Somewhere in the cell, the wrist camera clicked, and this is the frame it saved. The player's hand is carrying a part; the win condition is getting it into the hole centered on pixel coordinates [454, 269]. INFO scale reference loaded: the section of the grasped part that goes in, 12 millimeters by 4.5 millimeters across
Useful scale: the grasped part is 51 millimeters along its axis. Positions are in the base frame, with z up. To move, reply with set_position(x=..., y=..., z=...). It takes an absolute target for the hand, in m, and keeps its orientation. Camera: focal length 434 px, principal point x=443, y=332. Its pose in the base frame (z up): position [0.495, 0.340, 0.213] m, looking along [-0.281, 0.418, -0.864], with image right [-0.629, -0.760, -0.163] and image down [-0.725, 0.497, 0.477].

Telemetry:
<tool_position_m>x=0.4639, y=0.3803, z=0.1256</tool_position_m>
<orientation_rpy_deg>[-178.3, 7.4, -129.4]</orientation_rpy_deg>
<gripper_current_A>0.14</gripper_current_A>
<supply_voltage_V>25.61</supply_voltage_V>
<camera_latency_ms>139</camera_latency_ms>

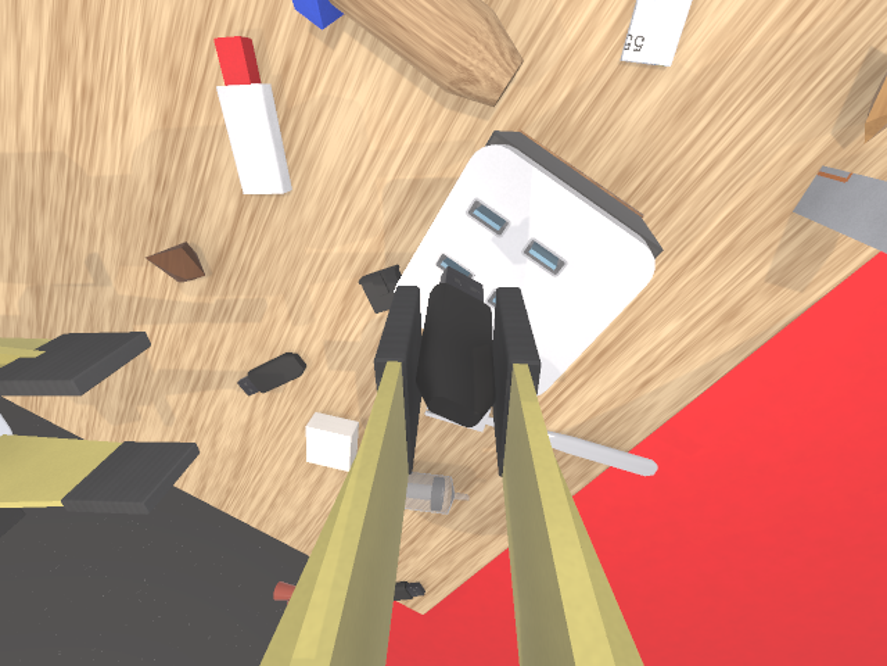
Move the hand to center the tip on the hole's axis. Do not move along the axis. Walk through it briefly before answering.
Now at x=0.4639, y=0.3803, z=0.1256
Move by x=0.0026, y=0.0069, z=-0.0007
x: 0.4639 + 0.0026 = 0.4665
y: 0.3803 + 0.0069 = 0.3872
z: 0.1256 - 0.0007 = 0.1249
=> set_position(x=0.4665, y=0.3872, z=0.1249)
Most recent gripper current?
0.14 A
